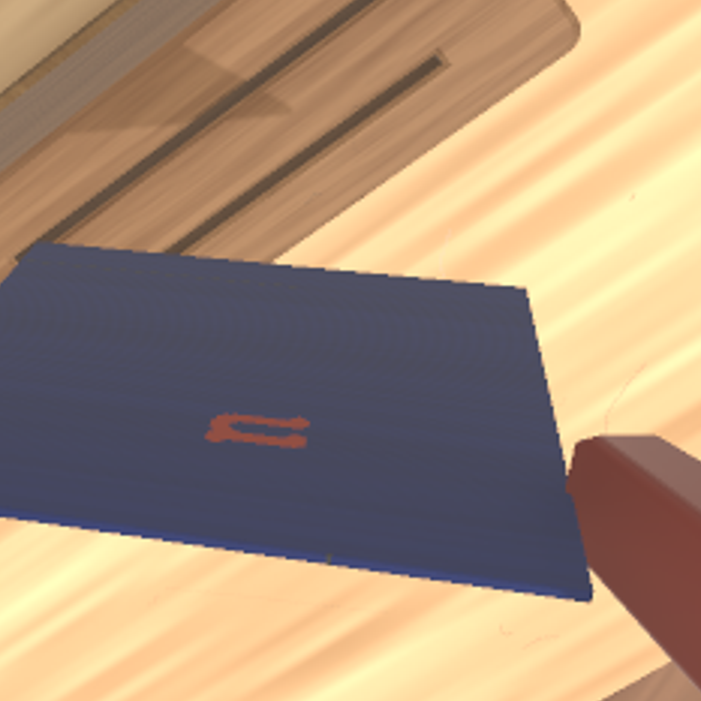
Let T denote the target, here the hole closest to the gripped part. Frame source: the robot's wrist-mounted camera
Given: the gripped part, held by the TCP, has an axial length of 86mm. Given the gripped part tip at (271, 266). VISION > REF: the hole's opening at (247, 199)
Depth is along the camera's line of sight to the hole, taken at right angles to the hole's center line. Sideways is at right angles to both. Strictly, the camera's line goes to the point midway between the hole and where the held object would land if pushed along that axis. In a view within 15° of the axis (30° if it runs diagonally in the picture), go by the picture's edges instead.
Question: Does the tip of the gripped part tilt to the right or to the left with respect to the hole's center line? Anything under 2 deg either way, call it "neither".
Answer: Right
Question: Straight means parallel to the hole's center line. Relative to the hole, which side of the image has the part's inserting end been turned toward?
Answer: Right
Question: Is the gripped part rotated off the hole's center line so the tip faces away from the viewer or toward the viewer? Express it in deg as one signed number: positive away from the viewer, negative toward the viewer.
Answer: 8
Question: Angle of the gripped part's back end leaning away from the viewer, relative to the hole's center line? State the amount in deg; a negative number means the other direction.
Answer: -8
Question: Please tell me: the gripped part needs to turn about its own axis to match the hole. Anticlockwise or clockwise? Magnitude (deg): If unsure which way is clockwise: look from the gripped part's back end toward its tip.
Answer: Anticlockwise, 41 deg
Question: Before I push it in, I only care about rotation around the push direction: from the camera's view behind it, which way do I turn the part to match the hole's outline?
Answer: Counterclockwise
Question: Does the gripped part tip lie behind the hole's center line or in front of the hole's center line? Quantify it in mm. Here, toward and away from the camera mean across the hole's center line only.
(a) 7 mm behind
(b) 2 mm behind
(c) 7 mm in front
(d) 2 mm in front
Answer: b
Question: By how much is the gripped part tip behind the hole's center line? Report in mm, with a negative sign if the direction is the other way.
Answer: 2
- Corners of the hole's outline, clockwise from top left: (71, 320), (430, 59), (438, 68), (78, 329)
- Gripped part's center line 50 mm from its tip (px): (230, 393)
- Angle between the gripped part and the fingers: 21 deg
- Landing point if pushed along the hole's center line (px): (249, 219)
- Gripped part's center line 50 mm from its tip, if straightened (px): (343, 424)
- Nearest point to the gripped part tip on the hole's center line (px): (268, 246)
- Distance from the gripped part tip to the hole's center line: 3 mm
